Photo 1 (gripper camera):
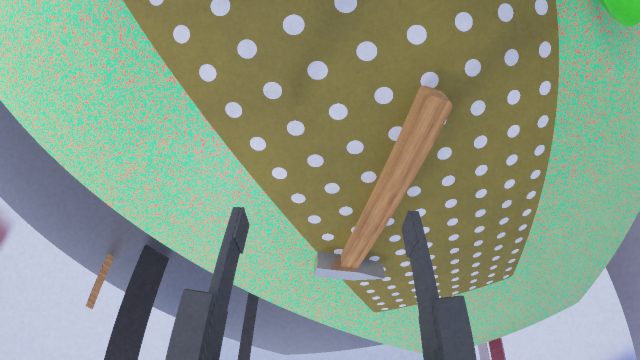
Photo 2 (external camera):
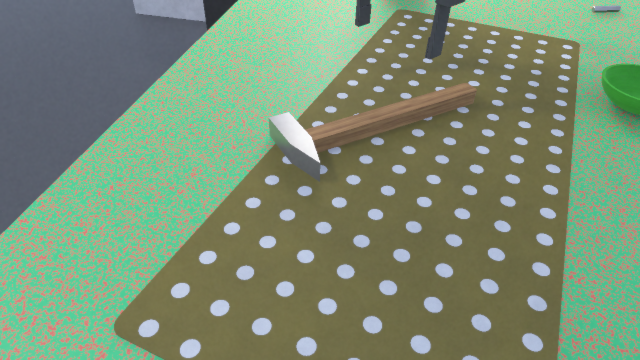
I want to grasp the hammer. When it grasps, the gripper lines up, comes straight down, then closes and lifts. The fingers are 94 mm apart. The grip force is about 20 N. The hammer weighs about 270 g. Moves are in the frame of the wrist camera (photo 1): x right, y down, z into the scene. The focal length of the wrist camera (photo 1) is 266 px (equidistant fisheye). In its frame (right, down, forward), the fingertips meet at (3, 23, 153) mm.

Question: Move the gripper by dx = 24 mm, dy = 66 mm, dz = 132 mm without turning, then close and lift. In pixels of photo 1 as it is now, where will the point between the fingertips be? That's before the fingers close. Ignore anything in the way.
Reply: (344, 259)

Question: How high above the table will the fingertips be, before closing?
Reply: 9 mm

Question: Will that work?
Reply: Yes.

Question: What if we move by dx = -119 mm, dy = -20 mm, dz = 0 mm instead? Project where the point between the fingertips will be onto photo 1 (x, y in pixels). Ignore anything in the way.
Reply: (147, 183)

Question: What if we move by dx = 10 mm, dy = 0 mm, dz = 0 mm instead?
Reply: (343, 218)
